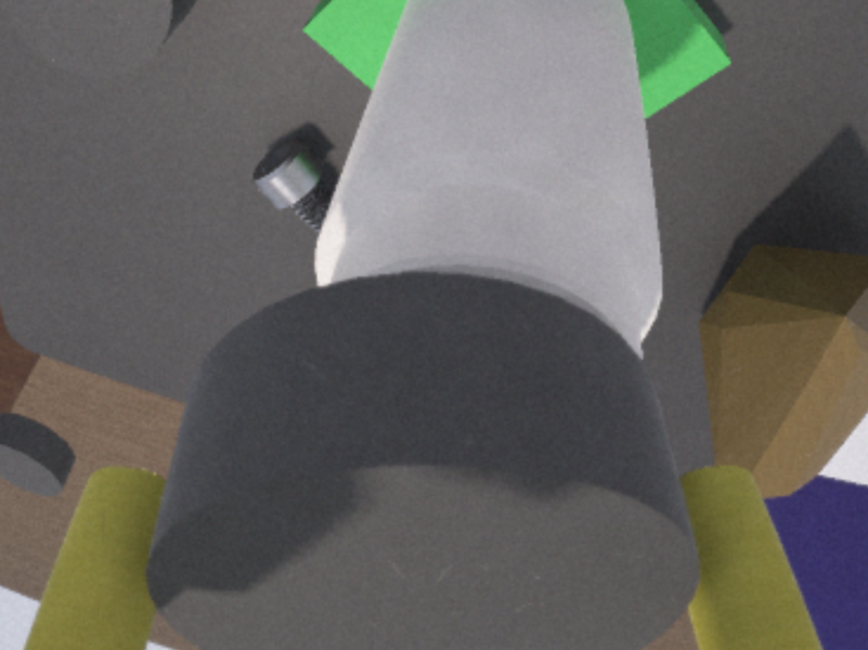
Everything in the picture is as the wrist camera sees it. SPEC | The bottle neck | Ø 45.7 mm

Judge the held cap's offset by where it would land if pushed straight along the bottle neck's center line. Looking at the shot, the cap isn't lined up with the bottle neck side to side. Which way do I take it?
Right
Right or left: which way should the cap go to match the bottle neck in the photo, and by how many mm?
Right, 5 mm
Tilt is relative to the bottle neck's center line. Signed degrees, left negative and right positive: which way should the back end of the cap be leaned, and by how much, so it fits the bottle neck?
-9°
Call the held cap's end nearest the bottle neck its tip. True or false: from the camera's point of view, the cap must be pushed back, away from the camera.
True
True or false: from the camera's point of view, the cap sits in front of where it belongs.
True
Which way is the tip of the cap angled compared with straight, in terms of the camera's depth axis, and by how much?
Away from the camera, 5°
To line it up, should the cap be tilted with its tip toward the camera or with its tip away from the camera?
Tilt it 5° with its tip toward the camera.
